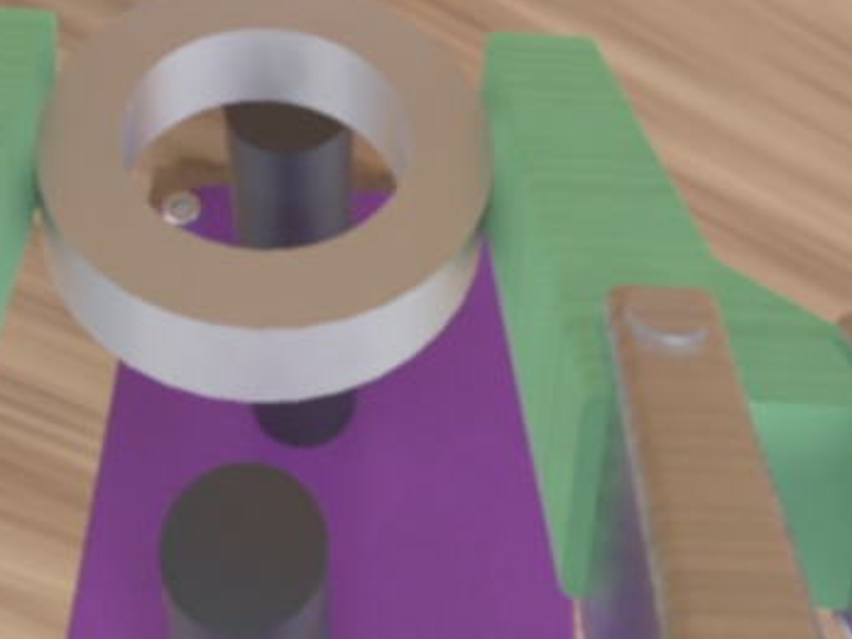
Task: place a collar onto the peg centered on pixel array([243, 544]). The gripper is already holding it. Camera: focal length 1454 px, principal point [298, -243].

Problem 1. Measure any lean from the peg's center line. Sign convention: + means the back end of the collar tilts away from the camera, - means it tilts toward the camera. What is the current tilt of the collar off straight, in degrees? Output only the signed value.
+2.8
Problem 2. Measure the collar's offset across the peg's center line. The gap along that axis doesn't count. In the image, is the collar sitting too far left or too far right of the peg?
Right
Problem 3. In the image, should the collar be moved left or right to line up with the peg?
Left
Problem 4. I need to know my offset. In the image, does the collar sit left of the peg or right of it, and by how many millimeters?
Right of it, 4.1 mm
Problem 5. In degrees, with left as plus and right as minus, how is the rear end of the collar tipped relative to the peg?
-4.7°
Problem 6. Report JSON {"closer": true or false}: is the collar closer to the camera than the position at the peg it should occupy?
{"closer": false}
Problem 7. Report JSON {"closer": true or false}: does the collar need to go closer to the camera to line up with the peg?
{"closer": true}
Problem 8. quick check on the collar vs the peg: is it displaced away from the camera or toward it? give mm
away from the camera, 18.5 mm
